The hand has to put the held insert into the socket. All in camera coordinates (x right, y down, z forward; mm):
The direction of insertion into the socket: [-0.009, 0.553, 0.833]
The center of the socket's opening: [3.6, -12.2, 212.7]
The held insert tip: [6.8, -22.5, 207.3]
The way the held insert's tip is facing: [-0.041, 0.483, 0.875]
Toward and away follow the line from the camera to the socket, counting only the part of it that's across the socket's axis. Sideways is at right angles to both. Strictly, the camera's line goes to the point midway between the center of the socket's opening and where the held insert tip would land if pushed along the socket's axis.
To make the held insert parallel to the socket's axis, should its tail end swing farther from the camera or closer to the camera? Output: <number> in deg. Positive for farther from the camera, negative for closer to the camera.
5

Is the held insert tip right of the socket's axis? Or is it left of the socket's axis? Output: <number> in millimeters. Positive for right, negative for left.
2.9

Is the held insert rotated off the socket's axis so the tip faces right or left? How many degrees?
Left, 2°

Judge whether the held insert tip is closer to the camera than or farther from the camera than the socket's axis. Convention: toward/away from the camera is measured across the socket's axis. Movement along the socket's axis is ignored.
Farther
